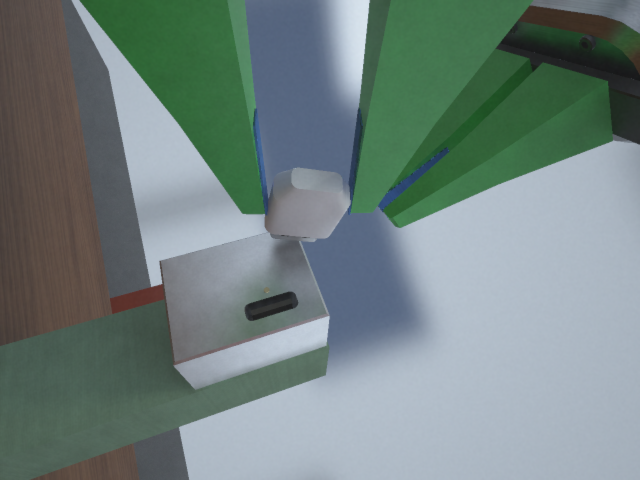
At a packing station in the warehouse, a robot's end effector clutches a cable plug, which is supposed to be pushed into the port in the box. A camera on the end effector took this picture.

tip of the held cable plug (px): [293, 232]
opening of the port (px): [271, 305]
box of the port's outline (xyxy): [243, 289, 299, 322]
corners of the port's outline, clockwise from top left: [243, 305], [294, 289], [299, 306], [247, 322]
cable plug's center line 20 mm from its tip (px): [305, 207]
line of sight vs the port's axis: 25 degrees
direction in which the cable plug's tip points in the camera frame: [-0.24, 0.40, 0.89]
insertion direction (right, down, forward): [-0.02, 0.58, 0.81]
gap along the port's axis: 3.2 mm
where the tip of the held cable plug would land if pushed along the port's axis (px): [293, 238]
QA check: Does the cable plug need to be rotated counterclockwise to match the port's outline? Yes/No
Yes
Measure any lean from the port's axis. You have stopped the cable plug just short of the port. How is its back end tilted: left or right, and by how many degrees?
Right, 11°
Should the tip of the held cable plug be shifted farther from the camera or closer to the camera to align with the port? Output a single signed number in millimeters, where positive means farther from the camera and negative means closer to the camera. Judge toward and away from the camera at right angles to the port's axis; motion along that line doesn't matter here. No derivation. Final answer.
-26.3
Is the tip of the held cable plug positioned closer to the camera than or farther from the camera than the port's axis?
farther
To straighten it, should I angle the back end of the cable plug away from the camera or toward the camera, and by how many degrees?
Away from the camera, 13 degrees
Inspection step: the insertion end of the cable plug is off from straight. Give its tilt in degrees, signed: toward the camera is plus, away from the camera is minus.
-13°
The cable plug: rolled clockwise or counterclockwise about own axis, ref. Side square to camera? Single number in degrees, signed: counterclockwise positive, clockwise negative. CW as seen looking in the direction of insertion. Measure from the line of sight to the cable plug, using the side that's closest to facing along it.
21
